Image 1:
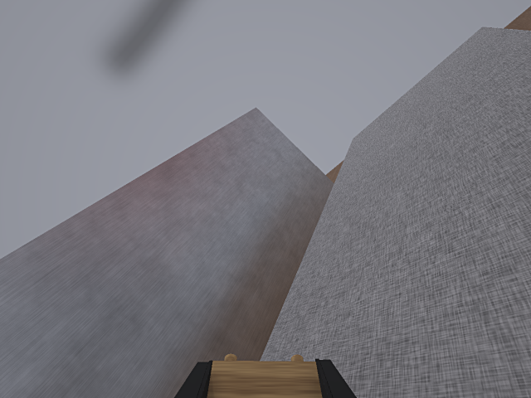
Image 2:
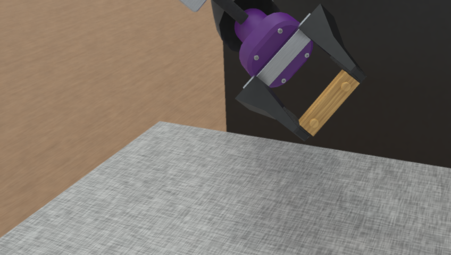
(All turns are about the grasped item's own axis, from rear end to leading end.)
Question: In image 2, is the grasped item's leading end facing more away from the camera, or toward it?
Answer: toward
